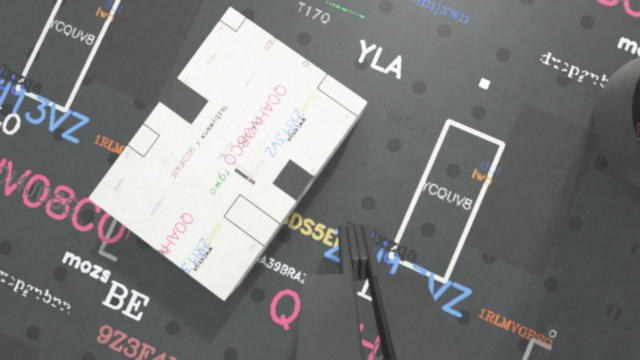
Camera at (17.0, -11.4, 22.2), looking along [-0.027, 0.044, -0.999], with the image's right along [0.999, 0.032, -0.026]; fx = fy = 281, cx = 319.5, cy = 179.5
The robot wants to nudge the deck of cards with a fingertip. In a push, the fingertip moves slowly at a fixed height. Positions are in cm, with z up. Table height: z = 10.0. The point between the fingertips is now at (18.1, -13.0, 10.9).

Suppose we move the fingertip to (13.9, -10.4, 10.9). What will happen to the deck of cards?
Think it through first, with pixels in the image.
The push goes from (353, 233) to (251, 164).
In the image, it goes mostly left.
The center of mass is at (235, 153).
The push's line passes through the center of mass.
Pushing left, through the center of mass, slides it with almost no turn.
Answer: It slides along with almost no turn.
